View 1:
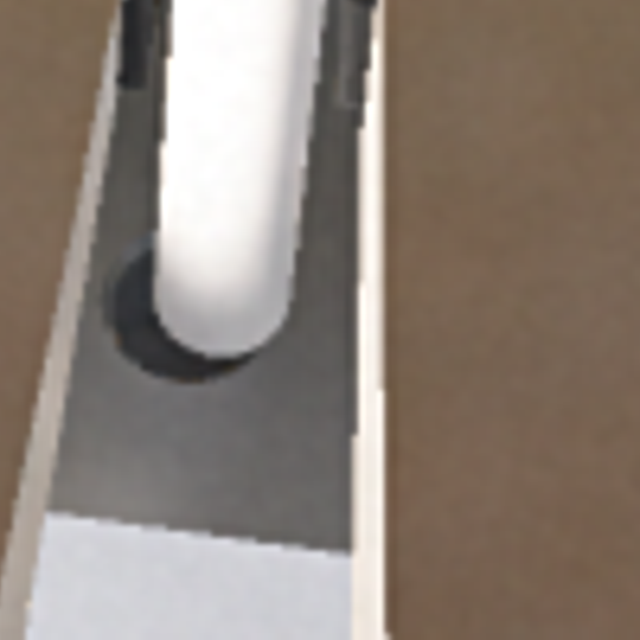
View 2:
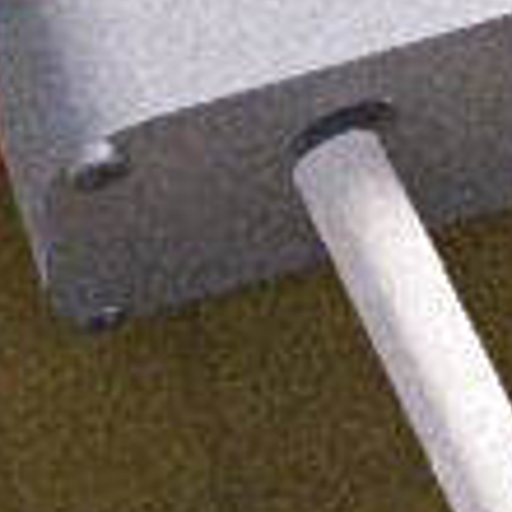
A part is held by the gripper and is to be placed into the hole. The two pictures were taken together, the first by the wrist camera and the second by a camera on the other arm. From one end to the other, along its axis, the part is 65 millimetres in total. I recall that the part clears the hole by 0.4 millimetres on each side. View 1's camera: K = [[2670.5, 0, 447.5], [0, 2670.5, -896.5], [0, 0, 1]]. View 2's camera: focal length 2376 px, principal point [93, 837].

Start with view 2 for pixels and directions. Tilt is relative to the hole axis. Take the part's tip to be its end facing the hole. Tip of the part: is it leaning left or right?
Left.

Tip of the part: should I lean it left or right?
Right.

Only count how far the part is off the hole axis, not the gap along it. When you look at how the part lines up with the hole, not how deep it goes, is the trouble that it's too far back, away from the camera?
No

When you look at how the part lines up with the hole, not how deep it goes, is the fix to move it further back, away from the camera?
Yes

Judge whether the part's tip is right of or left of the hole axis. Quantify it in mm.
2 mm left

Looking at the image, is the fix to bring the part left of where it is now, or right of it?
The fix is to bring it right.
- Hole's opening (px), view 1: [185, 303]
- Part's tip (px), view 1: [222, 292]
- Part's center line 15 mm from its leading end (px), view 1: [235, 149]
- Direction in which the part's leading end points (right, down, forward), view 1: [-0.10, 0.85, 0.52]
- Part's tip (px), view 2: [334, 156]
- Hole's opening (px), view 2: [346, 130]
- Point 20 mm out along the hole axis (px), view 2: [408, 310]
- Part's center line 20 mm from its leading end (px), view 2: [417, 328]
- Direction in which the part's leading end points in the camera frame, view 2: [-0.40, -0.90, 0.15]
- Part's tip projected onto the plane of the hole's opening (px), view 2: [326, 134]
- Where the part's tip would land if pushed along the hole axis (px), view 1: [216, 314]

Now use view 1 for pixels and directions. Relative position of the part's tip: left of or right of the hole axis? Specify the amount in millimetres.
2 mm right
